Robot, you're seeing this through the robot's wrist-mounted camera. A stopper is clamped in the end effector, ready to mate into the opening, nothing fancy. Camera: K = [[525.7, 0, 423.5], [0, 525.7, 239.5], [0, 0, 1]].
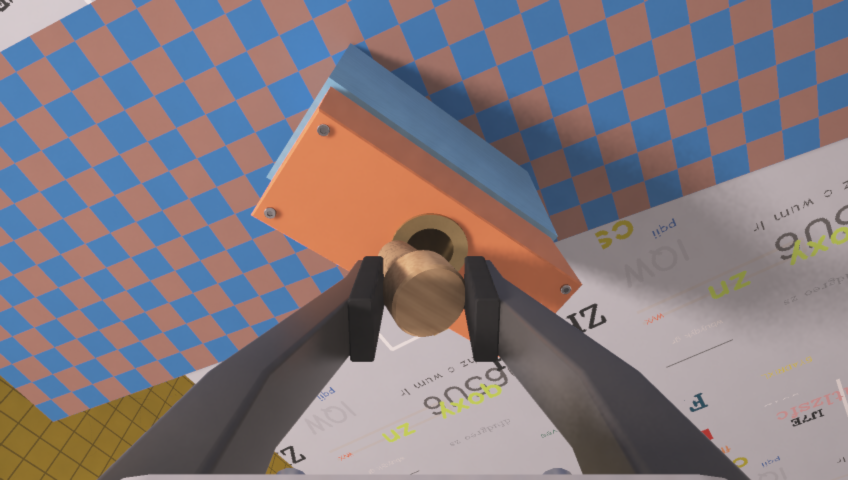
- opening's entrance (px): (429, 250)
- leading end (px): (395, 257)
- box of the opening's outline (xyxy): [405, 228, 453, 271]
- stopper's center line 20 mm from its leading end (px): (412, 279)
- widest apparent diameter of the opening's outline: 48 px
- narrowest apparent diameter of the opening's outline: 43 px
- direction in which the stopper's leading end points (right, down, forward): [-0.36, -0.36, 0.86]
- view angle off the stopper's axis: 30 deg
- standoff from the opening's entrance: 5.2 mm
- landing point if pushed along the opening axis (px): (395, 251)
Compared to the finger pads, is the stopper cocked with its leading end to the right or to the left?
left
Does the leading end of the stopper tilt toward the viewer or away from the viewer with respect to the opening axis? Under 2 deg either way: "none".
none
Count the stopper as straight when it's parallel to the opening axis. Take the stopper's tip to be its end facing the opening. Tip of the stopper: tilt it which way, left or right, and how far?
17° to the right
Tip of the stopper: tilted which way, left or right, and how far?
17° to the left
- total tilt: 17 deg
